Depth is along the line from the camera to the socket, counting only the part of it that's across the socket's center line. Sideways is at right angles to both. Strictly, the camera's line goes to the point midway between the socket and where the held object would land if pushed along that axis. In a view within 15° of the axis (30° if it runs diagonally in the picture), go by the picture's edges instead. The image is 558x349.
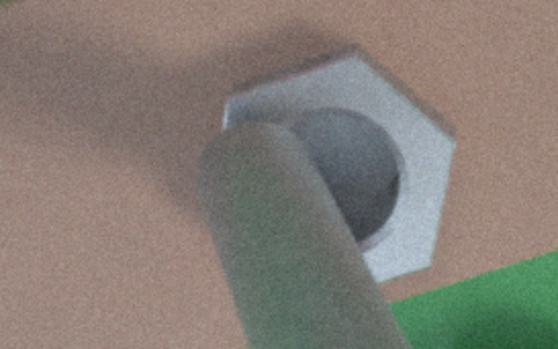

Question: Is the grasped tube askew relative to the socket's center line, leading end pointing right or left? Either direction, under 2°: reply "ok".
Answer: Left
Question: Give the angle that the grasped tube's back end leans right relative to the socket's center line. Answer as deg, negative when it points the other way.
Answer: 16
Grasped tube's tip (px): [255, 179]
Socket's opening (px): [331, 184]
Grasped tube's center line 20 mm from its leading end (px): [280, 238]
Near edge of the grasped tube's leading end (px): [274, 123]
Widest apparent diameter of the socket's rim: 138 px
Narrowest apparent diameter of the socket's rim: 131 px
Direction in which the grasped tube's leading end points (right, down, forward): [-0.24, -0.49, 0.84]
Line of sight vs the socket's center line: 16°
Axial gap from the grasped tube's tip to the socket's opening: 7 mm
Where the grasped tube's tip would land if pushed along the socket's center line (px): [261, 165]
